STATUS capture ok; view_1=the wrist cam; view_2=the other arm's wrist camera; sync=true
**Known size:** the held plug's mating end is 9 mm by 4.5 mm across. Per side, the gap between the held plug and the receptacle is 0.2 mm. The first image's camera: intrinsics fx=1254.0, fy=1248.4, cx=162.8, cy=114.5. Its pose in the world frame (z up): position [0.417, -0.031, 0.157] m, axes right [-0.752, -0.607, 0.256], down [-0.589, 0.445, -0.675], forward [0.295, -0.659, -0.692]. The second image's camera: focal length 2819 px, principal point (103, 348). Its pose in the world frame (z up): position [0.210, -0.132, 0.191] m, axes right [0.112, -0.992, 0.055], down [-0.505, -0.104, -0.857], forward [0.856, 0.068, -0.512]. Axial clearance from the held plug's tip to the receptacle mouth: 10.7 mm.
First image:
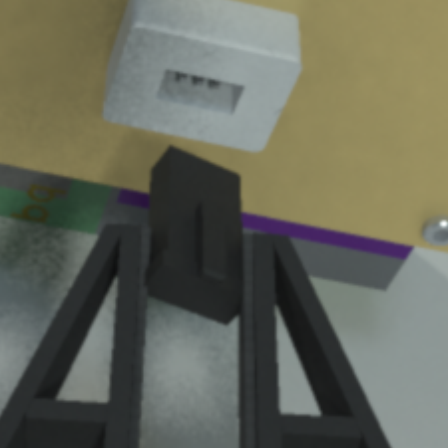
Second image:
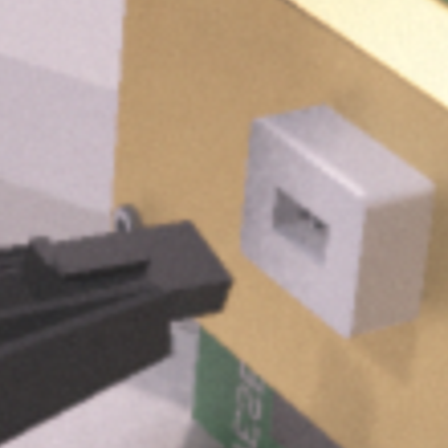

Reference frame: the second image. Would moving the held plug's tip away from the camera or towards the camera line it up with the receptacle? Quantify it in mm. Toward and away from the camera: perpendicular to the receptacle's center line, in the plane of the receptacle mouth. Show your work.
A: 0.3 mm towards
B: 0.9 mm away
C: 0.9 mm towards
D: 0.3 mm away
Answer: The second image: tip at (208, 265), receptacle at (299, 227)
The first image: tip at (195, 170), receptacle at (199, 92)
Let g be the gap along the axis, d the offset away from the second image's camera, and s the offset downward in the second image
s ≈ 1.6 mm
In the second image it looks 9.6 mm out along the axis: 0.85 g + 0.53 d = 9.6
In the first image it looks -0.3 mm across the axis (right is positive): -0.95 d + 0.32 s = -0.3
Solving: g = 10.8 mm, d = 0.9 mm
Answer: C
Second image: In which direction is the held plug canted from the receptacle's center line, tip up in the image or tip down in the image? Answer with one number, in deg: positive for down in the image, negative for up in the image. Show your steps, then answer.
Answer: Tip at (208, 265)
10 mm back along its center line: (122, 280)
If it were straight, that would be at (121, 287)
The difference has a component of 5.9 px up in the image
At about 10.35 px/mm, that's 5.9 / 10.35 = 0.6 mm
Its tail end leans asin(0.6 / 10) = 3° that way, so its tip points down in the image
Answer: 3
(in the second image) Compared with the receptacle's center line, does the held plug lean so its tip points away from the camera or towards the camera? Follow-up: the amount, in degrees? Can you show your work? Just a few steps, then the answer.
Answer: If it were straight, the held plug would be seen about 60° from end-on
It's seen about 58° from end-on
Its tail end leans 60 - 58 = 2° towards the camera, so its tip points away from the camera
Answer: Away, 2°
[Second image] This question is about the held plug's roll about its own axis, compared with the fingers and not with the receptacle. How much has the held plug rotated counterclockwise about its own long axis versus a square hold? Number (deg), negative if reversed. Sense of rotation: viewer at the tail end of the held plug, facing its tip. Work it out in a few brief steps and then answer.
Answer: Across its tip, its midline runs from (186, 236) to (231, 296)
Square in the fingers, that would run from (184, 254) to (234, 277)
So it's rolled about 26° clockwise
Answer: -26
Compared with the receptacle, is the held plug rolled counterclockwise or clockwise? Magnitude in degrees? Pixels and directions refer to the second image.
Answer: Clockwise, 15°
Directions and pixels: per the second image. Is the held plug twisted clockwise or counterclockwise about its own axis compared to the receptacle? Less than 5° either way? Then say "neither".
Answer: Clockwise
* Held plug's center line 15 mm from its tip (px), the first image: (195, 271)
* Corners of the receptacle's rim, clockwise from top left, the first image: (166, 69), (245, 86), (232, 115), (155, 98)
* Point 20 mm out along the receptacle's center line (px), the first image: (197, 224)
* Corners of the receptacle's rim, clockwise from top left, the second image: (275, 185), (329, 226), (324, 270), (271, 228)
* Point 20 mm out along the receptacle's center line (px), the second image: (128, 268)
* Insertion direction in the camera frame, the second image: [0.86, -0.22, 0.46]
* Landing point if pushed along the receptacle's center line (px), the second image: (299, 243)
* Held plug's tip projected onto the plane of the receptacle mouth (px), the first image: (196, 103)
